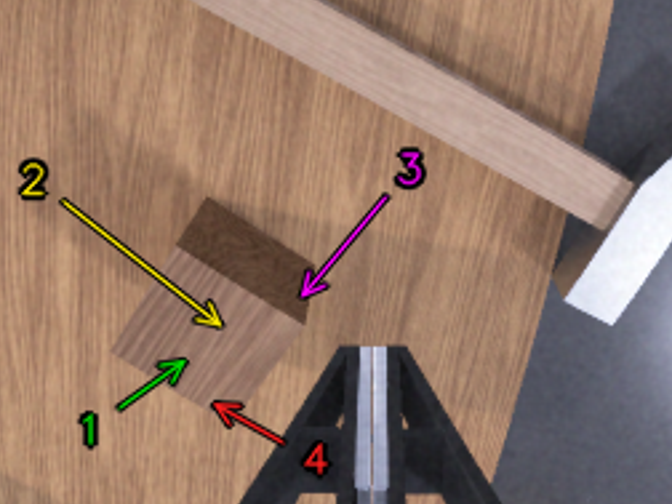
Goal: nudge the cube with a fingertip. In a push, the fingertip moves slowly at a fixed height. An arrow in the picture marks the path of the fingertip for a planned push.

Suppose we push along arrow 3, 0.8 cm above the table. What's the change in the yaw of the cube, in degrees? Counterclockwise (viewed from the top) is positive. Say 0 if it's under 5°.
-24
